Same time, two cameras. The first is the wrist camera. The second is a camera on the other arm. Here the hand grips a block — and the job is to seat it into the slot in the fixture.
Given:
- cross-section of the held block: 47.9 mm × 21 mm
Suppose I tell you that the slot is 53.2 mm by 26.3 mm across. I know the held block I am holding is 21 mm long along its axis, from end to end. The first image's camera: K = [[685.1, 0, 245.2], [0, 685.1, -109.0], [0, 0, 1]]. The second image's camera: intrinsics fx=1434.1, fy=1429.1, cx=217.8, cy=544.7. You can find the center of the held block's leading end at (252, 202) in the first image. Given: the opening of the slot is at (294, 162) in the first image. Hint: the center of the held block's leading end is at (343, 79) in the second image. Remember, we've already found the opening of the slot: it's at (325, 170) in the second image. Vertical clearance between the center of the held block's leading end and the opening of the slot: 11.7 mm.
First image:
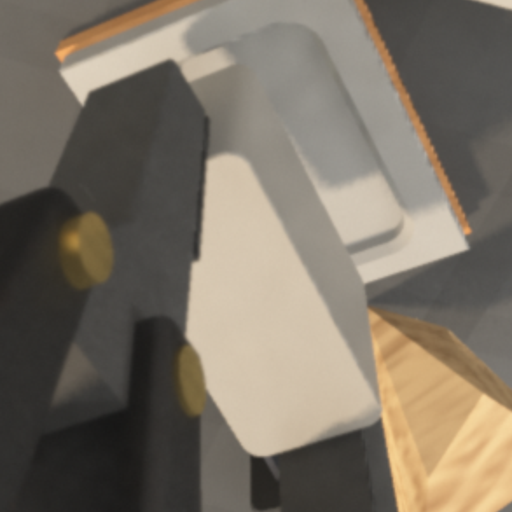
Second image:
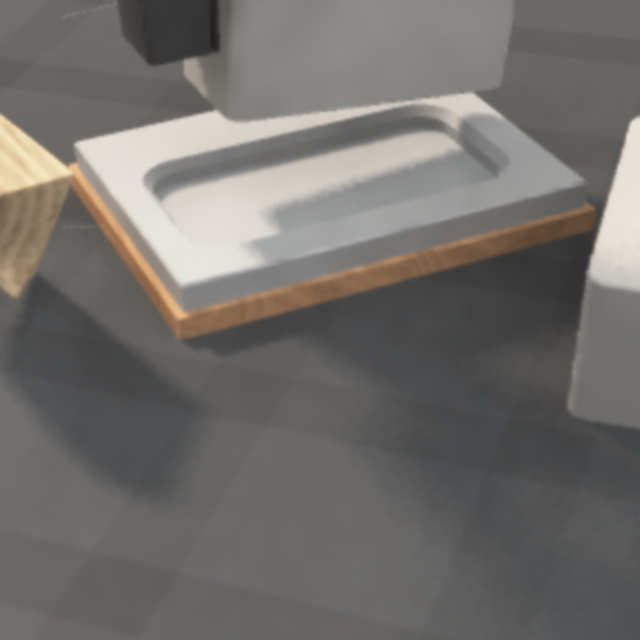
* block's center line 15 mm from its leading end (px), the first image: (248, 277)
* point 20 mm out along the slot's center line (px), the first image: (301, 258)
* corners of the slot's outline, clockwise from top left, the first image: (159, 76), (301, 19), (414, 240), (287, 283)
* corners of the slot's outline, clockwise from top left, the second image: (142, 171), (433, 103), (513, 168), (202, 247)
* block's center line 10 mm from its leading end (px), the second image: (349, 16)
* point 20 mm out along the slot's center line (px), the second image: (326, 49)
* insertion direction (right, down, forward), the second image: [0.05, 0.74, 0.67]
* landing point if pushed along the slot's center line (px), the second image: (342, 147)
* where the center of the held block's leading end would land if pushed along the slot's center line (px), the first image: (251, 150)

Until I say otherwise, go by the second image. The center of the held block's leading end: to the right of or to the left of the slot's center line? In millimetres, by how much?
3 mm right

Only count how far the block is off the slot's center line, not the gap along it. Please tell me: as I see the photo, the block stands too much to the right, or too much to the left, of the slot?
Too much to the right

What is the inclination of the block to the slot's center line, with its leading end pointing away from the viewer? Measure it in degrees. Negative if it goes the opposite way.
-2

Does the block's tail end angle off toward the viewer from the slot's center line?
no

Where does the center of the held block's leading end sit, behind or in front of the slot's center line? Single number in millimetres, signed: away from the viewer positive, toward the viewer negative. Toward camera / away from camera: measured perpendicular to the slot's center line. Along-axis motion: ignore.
8

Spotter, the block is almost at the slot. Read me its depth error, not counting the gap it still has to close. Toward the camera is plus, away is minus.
-8 mm

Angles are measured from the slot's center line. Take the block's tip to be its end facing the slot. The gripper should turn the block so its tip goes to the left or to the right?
So the tip goes to the right.
